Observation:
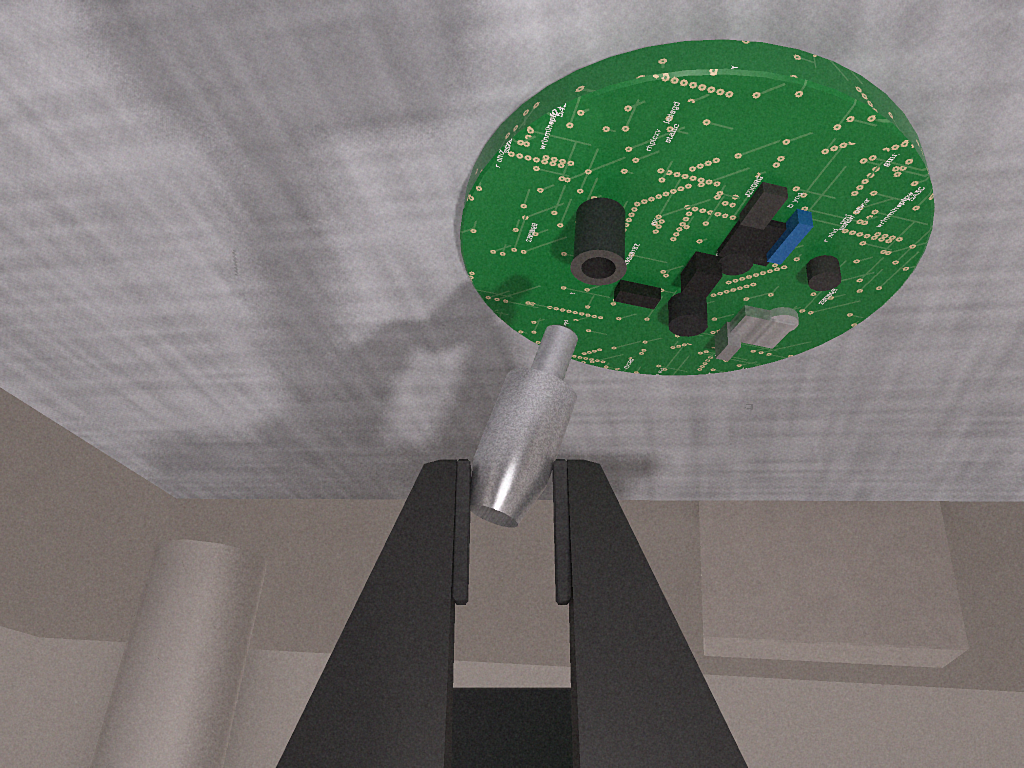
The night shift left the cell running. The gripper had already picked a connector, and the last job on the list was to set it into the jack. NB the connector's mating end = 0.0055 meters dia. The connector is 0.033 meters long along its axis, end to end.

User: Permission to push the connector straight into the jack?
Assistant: Not yet. Tilt the connector's tail end 15° to the right and 2° nearer to the camera, pivoting on its tip. Move the connector 5.3 mm to the right and 0.9 mm further from the camera. Then slide it straight in.

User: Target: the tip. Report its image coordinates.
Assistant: [563, 331]

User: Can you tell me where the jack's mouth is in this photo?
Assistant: [598, 267]

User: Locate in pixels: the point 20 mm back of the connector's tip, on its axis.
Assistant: [522, 438]

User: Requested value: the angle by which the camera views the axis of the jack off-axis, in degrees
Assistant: 51°

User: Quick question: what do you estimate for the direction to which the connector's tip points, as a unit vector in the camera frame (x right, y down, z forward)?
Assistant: [0.33, -0.84, 0.42]

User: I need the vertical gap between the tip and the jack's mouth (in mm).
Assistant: 13.9 mm

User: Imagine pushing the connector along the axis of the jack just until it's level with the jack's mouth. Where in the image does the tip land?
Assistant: [567, 263]

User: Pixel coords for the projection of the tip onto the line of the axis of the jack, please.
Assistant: [595, 335]
